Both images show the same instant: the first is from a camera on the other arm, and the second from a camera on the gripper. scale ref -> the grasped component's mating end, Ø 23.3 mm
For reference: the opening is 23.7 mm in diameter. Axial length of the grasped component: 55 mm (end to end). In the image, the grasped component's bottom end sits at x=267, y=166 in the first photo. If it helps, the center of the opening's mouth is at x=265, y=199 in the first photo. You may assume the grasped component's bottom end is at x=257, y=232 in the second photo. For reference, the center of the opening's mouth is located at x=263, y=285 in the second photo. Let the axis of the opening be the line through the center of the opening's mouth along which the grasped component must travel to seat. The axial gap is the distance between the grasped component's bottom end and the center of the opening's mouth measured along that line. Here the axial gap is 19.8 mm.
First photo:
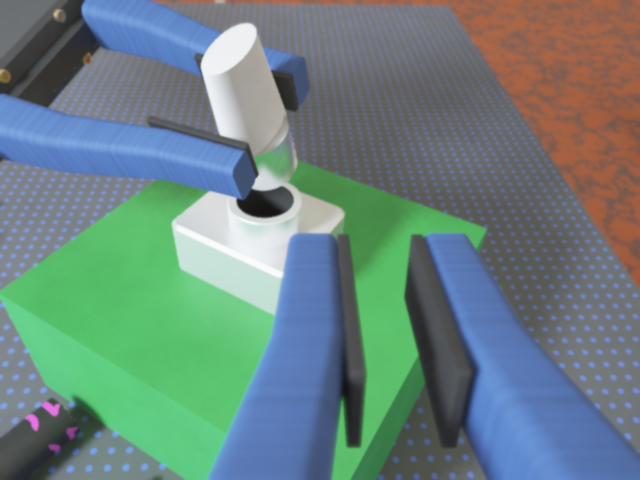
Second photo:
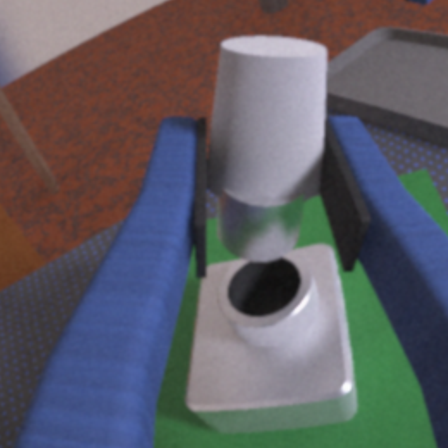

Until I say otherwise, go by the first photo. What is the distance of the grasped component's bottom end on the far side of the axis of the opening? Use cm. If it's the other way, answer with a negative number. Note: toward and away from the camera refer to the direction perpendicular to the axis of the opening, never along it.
-0.50

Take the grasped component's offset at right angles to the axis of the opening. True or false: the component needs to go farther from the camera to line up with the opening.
True

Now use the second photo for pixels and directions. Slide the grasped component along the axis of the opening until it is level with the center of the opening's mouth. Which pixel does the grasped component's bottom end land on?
x=274, y=273

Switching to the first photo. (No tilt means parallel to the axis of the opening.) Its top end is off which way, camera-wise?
Toward the camera.

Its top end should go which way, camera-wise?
Away from the camera.

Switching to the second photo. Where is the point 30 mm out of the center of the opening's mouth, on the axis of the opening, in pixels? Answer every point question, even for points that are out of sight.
x=235, y=220

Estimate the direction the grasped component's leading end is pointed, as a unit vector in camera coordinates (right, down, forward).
[0.00, 0.86, 0.51]

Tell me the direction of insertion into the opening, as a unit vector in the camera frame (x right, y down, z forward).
[0.34, 0.82, 0.47]

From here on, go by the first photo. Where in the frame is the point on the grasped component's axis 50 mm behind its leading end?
x=233, y=63

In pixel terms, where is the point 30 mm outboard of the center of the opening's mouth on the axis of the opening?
x=263, y=135

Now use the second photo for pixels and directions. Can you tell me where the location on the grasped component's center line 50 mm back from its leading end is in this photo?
x=272, y=69

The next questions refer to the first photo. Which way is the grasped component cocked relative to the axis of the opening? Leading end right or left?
Right

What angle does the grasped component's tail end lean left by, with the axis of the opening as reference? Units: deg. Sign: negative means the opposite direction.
10

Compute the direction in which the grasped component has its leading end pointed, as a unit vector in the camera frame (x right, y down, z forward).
[0.14, 0.51, 0.85]

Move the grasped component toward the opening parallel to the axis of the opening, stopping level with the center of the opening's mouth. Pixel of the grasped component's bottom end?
x=268, y=207
